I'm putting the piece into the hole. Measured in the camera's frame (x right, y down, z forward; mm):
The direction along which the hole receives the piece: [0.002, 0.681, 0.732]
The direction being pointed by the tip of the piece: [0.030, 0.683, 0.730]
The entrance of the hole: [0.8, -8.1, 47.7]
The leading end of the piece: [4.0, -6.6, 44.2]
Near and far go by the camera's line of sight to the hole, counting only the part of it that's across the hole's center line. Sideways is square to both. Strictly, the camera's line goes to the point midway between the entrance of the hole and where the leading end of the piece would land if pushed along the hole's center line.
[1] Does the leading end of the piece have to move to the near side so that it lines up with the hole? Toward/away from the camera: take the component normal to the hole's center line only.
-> No
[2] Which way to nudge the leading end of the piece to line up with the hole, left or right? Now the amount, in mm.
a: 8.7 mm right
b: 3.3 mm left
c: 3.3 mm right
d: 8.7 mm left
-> b
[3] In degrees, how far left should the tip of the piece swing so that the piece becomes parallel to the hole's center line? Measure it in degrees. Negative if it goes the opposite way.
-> 1.7
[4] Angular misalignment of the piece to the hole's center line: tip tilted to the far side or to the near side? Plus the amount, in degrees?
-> Near side, 0.1°
